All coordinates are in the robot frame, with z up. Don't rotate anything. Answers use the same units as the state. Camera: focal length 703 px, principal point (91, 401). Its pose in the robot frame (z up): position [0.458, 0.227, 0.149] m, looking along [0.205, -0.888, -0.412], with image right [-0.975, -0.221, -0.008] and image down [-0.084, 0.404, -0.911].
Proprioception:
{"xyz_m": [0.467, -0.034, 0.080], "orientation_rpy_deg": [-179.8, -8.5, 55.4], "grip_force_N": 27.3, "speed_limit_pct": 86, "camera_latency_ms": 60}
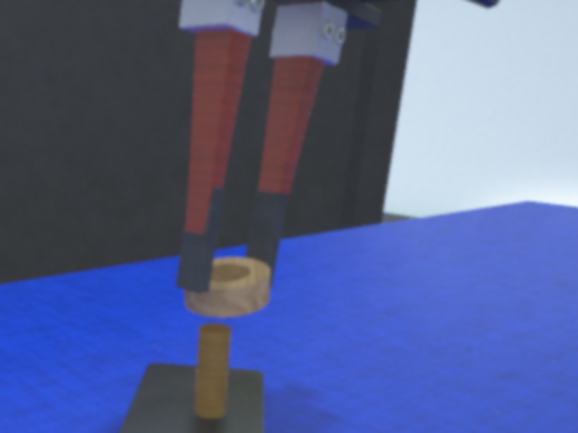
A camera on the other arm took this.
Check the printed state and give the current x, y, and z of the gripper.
[0.467, -0.034, 0.080]
